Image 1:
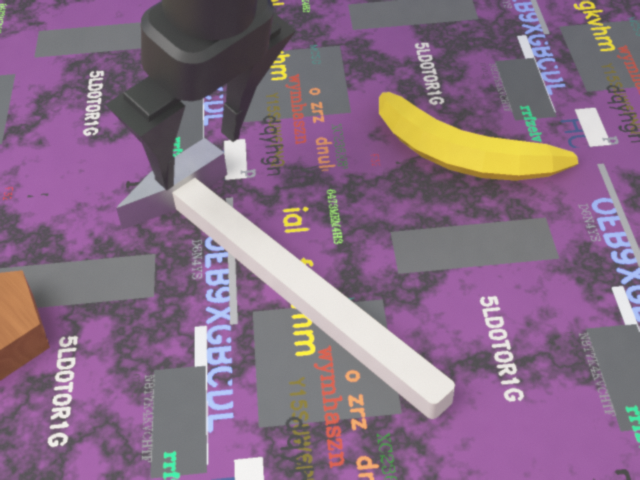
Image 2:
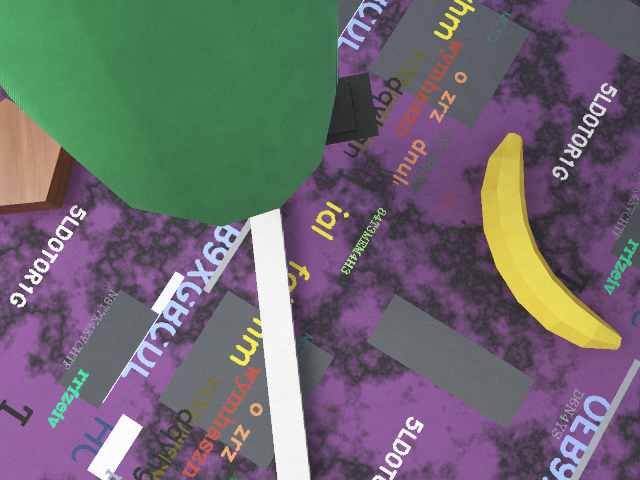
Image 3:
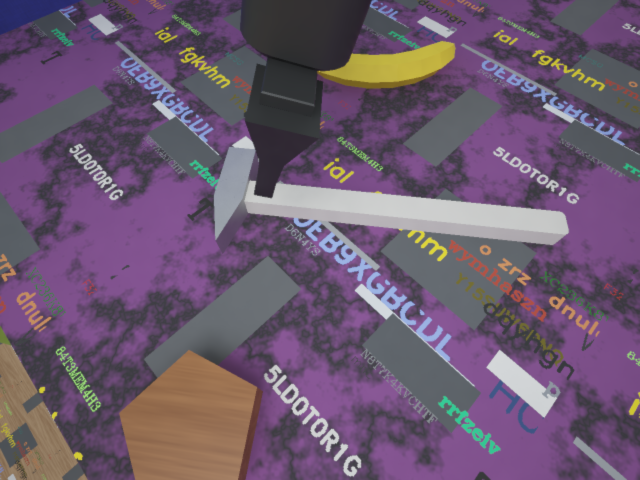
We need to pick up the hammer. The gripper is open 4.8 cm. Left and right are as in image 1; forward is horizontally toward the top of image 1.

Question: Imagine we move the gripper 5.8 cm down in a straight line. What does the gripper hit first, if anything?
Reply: The table
